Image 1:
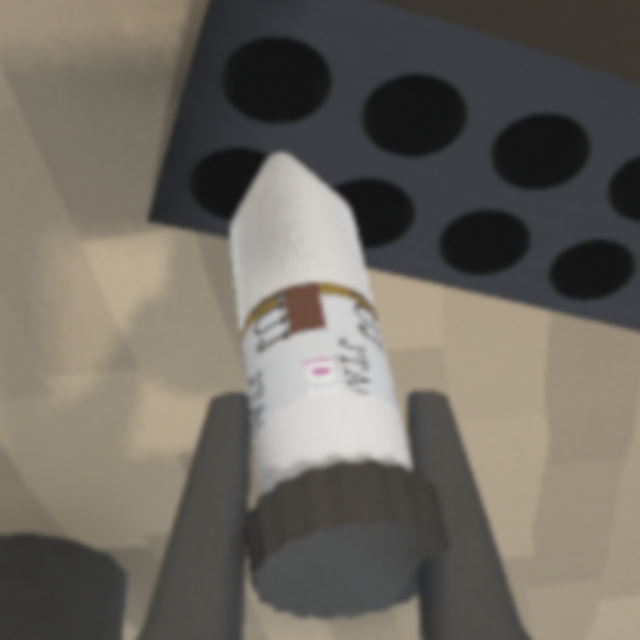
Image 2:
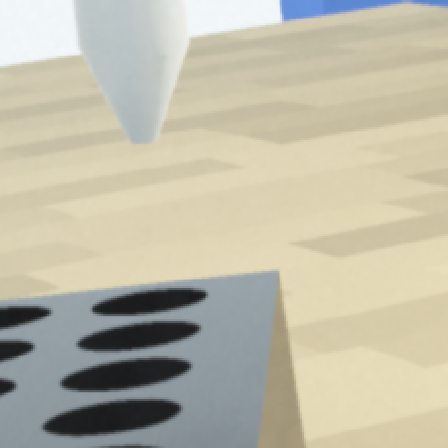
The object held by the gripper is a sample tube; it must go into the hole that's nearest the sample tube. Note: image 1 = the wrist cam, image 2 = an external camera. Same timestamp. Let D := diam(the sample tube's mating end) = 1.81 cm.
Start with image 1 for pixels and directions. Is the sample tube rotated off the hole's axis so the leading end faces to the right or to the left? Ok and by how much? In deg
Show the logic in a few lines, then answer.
Leading end at (280, 164)
50 mm back along its center line: (324, 412)
If it were straight, that would be at (271, 423)
The difference has a component of 51.6 px to the right
At about 8.01 px/mm, that's 51.6 / 8.01 = 6.4 mm
Its tail end leans asin(6.4 / 50) = 7° that way, so its leading end points to the left
Final answer: 7° left
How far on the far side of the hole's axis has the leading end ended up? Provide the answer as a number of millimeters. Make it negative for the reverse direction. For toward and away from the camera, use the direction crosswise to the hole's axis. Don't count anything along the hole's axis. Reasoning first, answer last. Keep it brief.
Image 1: leading end at (280, 164), hole at (276, 81)
Image 2: leading end at (143, 140), hole at (149, 301)
Let g be the gap along the axis, d the offset away from image 1's camera, and s the offset to the right in image 1
s ≈ 1.1 mm
In image 1 it looks 13.2 mm out along the axis: 0.58 g + 0.81 d = 13.2
In image 2 it looks 26.5 mm out along the axis: 0.98 g - 0.03 d - 0.19 s = 26.5
Solving: g = 27.2 mm, d = -3.1 mm
Final answer: -3.1
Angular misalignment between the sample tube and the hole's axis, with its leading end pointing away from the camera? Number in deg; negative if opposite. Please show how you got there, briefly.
If it were straight, the sample tube would be seen about 40° from end-on
It's seen about 38° from end-on
Its tail end leans 40 - 38 = 2° nearer to the camera, so its leading end points further from the camera
Final answer: 2
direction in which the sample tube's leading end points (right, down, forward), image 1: [-0.14, -0.77, 0.62]
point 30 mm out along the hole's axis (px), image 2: (119, 125)
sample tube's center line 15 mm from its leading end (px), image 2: (134, 50)
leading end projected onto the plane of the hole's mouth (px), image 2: (169, 300)
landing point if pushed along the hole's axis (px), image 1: (283, 67)
